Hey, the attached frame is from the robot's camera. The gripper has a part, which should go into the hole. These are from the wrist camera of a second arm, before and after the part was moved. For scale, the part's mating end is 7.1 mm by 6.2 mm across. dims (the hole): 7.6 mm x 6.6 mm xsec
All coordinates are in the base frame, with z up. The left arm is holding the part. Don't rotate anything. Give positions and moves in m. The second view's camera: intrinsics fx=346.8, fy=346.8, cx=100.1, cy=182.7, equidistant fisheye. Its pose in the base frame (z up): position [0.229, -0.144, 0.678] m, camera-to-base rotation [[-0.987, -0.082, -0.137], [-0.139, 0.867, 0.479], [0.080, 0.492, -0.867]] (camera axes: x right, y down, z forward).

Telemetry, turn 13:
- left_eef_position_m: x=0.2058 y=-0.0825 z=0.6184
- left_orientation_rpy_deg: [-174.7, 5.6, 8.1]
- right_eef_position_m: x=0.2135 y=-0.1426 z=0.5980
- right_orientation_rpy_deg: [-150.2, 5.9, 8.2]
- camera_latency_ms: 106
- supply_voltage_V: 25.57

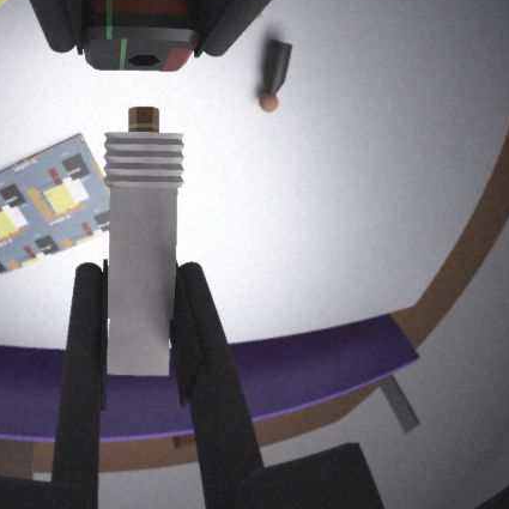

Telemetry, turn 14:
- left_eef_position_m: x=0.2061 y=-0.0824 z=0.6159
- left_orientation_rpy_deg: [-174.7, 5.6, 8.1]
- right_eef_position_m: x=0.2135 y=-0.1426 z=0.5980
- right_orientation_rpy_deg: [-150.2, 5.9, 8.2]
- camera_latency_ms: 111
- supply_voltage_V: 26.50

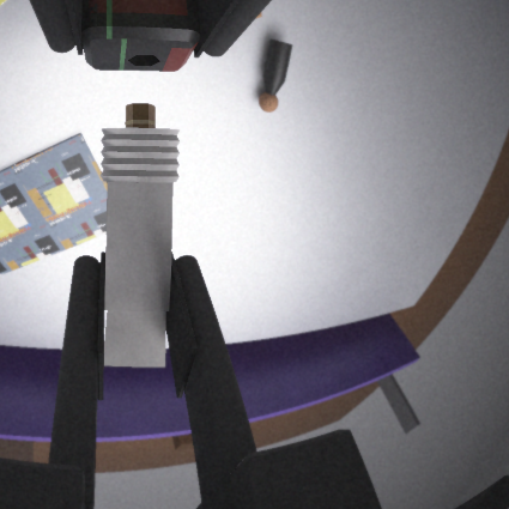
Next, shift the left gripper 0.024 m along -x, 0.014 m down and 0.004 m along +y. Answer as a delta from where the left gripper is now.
x=-0.0240 y=0.0040 z=-0.0140
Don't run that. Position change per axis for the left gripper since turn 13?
x=0.0003 y=0.0001 z=-0.0025
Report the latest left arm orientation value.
[-174.7, 5.6, 8.1]
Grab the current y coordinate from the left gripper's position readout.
-0.0824 m
